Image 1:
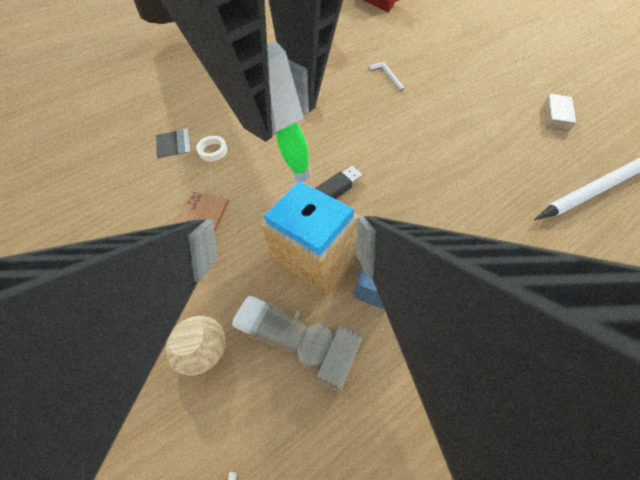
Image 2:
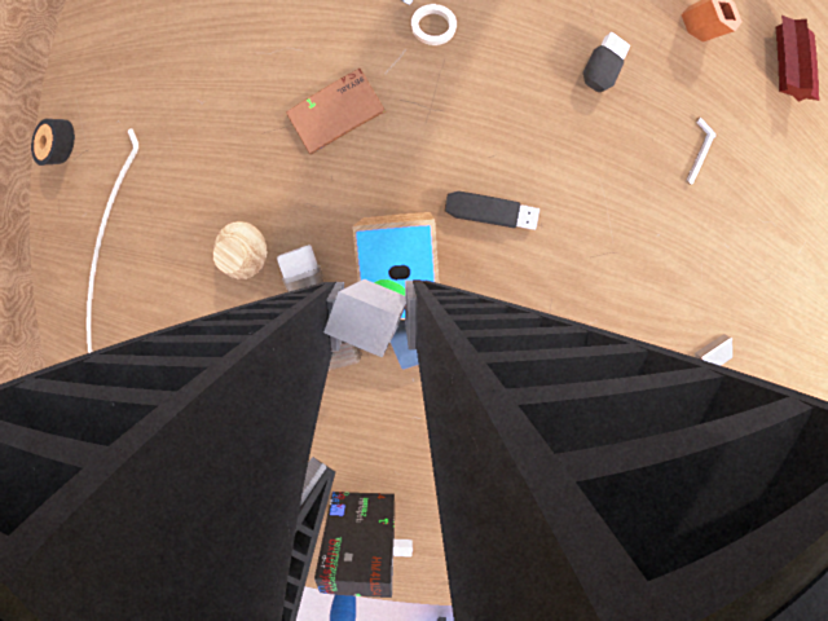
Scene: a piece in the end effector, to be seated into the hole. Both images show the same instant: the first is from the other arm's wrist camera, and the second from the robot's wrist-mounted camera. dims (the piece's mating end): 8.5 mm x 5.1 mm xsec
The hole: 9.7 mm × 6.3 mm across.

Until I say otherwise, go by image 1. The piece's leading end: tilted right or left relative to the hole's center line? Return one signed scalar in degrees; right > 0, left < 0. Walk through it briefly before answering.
Leading end at (303, 177)
50 mm back along its center line: (272, 83)
If it were straight, that would be at (285, 81)
The difference has a component of 13.2 px left
At about 2.68 px/mm, that's 13.2 / 2.68 = 4.9 mm
Its rear end leans asin(4.9 / 50) = 6° that way, so its leading end points right
So: 6
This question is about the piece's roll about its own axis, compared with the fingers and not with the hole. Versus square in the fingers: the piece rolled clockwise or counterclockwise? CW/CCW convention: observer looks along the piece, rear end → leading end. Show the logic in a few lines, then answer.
Across its leading end, its midline runs from (296, 180) to (310, 173)
Square in the fingers, that would run from (298, 182) to (308, 172)
So it's rolled about 23° clockwise
So: Clockwise
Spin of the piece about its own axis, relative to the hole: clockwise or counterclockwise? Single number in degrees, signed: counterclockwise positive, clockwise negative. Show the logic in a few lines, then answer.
Across its leading end, its midline runs from (296, 180) to (310, 173)
Matched to the hole, that would run from (298, 182) to (308, 171)
So it's rolled about 26° clockwise
So: -26
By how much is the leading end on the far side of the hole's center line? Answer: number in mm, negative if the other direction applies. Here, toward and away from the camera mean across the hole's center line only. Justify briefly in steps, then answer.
Leading end at (303, 177), hole at (308, 210)
Gap along the axis ≈ 28.5 mm
Pushed straight in, it lands at (310, 212)
Its miss has a component of 2.8 px toward the camera
Scale that way ≈ 1.35 px/mm
Offset = 2.8 / 1.35 = 2.1 mm
So: -2.1
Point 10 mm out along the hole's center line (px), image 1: (306, 198)
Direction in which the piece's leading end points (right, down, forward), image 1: [0.19, 0.53, 0.82]
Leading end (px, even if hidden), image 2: (394, 289)
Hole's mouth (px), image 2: (399, 272)
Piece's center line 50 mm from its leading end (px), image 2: (369, 315)
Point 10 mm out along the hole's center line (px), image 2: (398, 276)
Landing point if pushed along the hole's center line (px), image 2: (397, 277)
